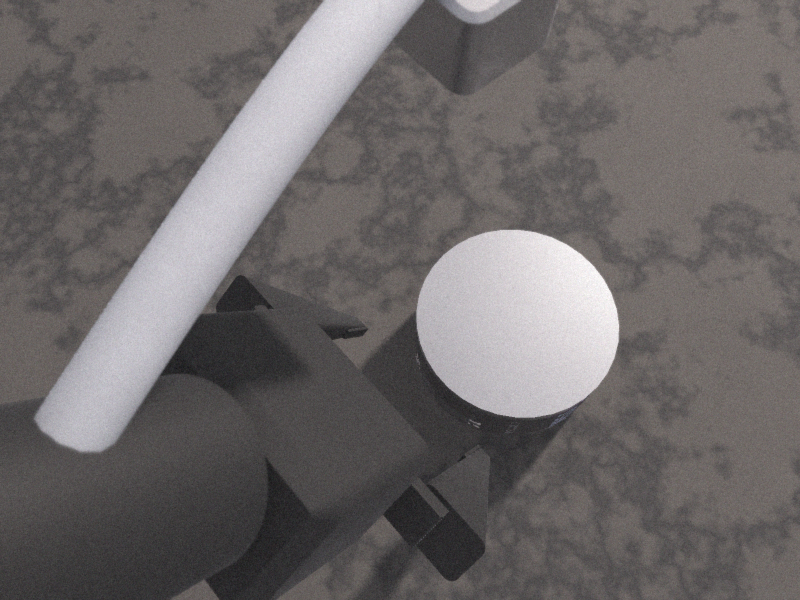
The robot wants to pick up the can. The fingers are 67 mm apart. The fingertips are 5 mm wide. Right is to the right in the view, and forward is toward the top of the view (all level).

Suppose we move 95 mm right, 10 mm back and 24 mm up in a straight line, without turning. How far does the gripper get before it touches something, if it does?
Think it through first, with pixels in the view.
Path of the gripper's tip: (418, 388) to (671, 395)
Height above the table: 25 mm to 49 mm
After 22 mm, a finger hits the can at (417, 329).
Answer: About 22 mm
